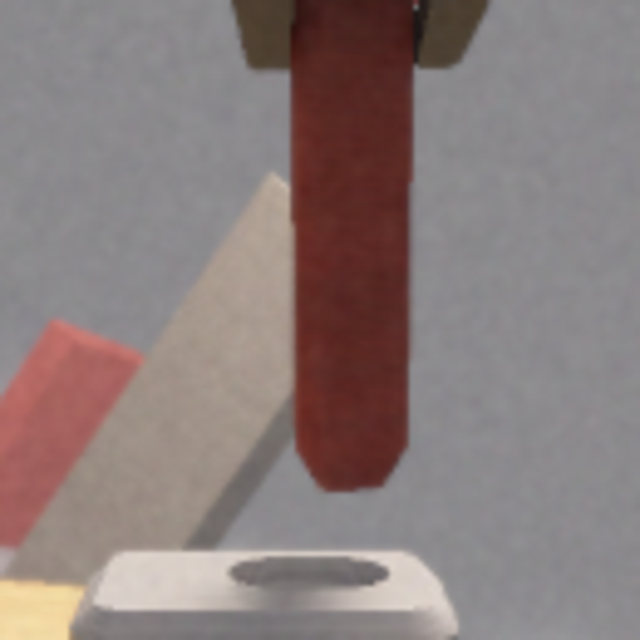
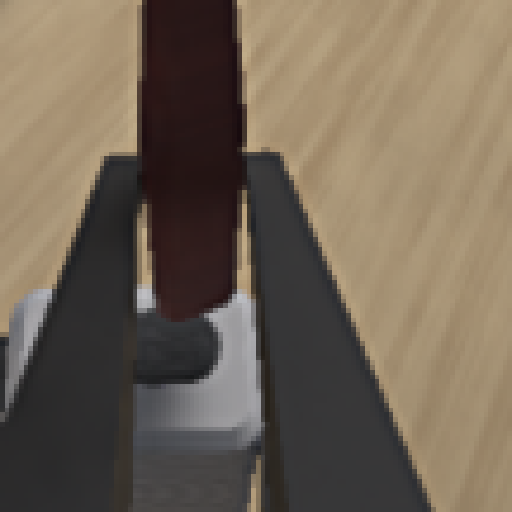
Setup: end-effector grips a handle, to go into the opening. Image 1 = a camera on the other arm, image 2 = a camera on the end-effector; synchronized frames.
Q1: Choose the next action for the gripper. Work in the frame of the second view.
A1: Tilt the handle's tail end 4 deg further from the camera, pivoting on its leading end. Turn it 19 deg clockwise, as seen from its tail end. Shift the handle 4.3 mm to the left and 3.1 mm nearer to the camera. Then guide it straight in.
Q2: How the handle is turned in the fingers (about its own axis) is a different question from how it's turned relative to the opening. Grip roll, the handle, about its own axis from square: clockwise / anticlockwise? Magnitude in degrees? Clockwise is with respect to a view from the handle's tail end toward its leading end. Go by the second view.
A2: anticlockwise, 19 deg
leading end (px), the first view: [351, 485]
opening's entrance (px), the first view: [308, 572]
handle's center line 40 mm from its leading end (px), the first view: [352, 66]
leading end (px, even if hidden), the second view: [195, 302]
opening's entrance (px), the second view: [164, 346]
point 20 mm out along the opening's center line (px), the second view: [163, 287]
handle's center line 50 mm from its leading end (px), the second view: [192, 135]
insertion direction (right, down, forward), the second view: [0.00, 0.60, 0.80]
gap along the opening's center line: 8.2 mm
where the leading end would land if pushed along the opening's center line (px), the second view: [195, 325]
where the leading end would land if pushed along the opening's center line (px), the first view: [350, 563]
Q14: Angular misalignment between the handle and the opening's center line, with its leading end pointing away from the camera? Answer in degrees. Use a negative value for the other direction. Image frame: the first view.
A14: 4
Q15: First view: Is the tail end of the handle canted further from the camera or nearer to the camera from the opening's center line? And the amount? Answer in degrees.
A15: nearer, 4 deg
